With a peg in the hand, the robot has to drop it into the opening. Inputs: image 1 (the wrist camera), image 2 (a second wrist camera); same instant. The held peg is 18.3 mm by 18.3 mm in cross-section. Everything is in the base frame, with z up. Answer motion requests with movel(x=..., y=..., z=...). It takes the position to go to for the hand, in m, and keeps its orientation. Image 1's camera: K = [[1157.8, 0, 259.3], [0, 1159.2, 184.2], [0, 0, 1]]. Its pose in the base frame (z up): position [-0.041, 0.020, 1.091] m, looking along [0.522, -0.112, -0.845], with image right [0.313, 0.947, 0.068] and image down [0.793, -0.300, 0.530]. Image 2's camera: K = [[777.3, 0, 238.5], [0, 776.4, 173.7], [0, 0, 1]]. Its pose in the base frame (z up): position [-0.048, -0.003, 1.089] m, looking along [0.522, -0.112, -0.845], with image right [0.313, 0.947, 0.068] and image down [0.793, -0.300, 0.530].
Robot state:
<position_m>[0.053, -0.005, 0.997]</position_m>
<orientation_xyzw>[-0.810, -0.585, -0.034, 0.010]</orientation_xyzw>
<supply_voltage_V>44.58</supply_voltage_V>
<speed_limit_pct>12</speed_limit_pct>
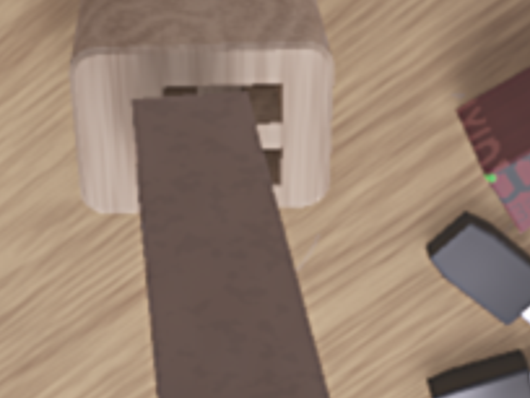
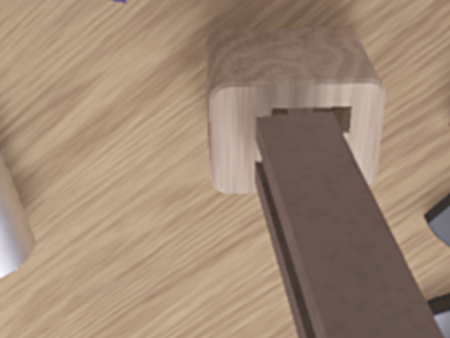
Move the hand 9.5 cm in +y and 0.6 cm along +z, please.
movel(x=0.053, y=0.090, z=1.003)
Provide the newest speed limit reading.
12%
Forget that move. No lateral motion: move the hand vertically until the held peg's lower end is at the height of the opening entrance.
movel(x=0.053, y=-0.005, z=0.989)
